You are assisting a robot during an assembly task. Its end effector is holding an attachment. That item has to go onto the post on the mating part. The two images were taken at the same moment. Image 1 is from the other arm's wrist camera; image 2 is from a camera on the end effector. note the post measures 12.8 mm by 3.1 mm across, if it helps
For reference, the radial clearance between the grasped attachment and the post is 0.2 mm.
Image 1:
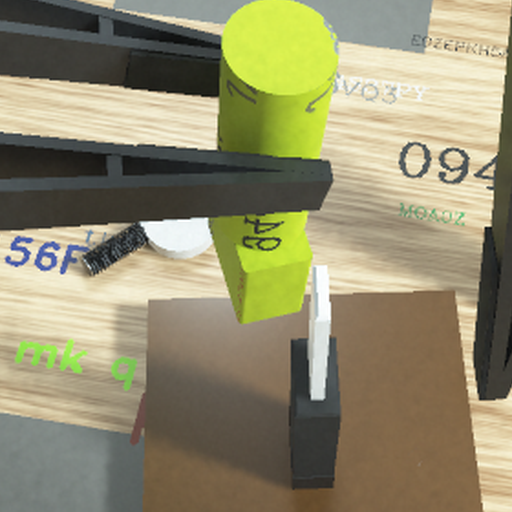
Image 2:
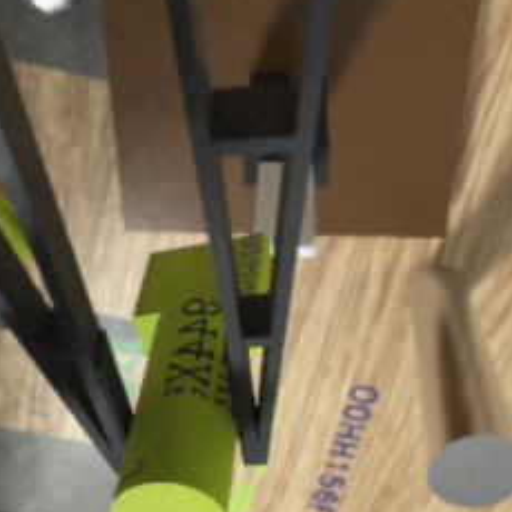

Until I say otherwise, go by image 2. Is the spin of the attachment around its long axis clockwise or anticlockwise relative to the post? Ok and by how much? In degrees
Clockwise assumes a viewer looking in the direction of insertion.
Anticlockwise, 15°
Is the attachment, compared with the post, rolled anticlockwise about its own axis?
Yes
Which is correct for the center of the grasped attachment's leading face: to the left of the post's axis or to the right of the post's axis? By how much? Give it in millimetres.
Left, 12.7 mm
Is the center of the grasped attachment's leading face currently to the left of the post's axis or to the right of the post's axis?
Left
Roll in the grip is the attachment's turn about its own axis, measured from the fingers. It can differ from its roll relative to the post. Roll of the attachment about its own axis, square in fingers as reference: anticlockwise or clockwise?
Anticlockwise
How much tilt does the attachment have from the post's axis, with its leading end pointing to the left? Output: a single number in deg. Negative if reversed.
-2
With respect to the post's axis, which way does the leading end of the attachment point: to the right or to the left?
Right
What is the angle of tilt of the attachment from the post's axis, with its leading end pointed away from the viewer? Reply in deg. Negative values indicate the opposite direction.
-5
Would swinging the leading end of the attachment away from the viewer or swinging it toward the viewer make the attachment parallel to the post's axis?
Away
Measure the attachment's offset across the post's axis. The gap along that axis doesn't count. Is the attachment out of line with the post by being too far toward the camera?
Yes
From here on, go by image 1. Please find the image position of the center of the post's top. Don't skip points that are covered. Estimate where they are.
[321, 290]
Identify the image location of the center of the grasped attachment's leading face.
[253, 265]
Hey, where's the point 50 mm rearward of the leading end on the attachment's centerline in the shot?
[277, 74]
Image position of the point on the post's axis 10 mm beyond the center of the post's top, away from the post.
[323, 264]
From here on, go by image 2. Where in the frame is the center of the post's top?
[283, 250]
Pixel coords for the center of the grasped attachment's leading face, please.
[215, 268]
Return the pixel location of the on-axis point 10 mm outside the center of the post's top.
[283, 275]
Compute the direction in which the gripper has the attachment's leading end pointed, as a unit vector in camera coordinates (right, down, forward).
[0.06, -0.69, 0.72]
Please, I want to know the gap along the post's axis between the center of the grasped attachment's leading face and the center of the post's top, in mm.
29.5 mm
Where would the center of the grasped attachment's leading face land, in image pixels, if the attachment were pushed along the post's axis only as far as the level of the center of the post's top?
[225, 190]
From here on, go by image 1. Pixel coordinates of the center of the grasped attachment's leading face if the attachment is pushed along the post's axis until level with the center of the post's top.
[257, 345]
